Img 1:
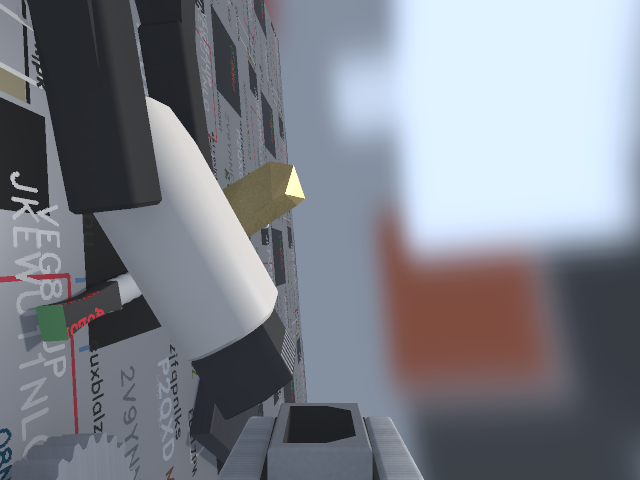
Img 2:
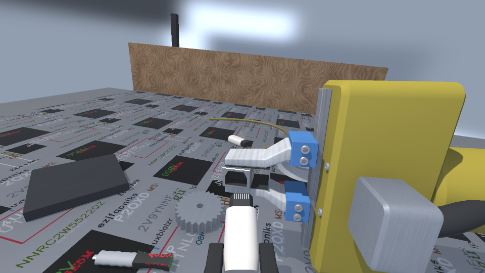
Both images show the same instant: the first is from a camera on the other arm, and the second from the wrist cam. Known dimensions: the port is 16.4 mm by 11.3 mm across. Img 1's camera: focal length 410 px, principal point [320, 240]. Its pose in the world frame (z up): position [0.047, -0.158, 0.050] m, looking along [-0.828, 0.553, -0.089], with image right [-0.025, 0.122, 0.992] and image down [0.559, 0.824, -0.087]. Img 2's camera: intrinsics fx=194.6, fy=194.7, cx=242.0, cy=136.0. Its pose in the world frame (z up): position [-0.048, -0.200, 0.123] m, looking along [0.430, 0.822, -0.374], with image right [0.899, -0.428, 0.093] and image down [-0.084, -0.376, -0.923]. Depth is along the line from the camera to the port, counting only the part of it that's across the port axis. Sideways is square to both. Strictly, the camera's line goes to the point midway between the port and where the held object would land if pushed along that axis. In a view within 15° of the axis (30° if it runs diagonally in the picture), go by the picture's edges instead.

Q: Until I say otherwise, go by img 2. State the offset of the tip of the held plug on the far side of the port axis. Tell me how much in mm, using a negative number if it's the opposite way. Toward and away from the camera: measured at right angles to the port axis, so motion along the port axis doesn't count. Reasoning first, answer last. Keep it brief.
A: Img 2: tip at [241, 197], port at [235, 178]
Img 1: tip at [265, 377], port at [319, 422]
Let g be the gap along the axis, d the offset away from img 2's camera, and s the offset to the right in img 2
s ≈ 8.7 mm
In img 2 it looks 9.3 mm out along the axis: 0.52 g + 0.85 d - 0.05 s = 9.3
In img 1 it looks 6.4 mm out along the axis: 0.94 g + 0.12 d - 0.33 s = 6.4
Solving: g = 9.1 mm, d = 5.9 mm
Final answer: 5.9

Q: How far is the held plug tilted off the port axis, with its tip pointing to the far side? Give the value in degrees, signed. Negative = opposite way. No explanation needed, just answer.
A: -23

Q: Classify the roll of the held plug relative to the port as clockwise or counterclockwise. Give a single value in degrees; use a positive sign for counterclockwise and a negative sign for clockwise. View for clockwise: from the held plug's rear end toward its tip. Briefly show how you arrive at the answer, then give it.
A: Across its tip, its midline runs from [229, 197] to [252, 197]
Matched to the port, that would run from [229, 197] to [252, 196]
So it's rolled about 2° clockwise
Final answer: -2

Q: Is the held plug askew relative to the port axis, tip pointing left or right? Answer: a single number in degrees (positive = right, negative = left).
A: -20
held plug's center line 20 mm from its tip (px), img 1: [201, 267]
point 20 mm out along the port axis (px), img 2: [228, 193]
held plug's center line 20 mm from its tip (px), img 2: [241, 227]
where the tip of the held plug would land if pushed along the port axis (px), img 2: [244, 190]
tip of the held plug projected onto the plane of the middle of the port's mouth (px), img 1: [265, 437]

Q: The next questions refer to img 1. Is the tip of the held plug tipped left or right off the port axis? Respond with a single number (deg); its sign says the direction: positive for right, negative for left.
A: 28

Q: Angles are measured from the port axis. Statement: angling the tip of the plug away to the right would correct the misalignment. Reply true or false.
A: false
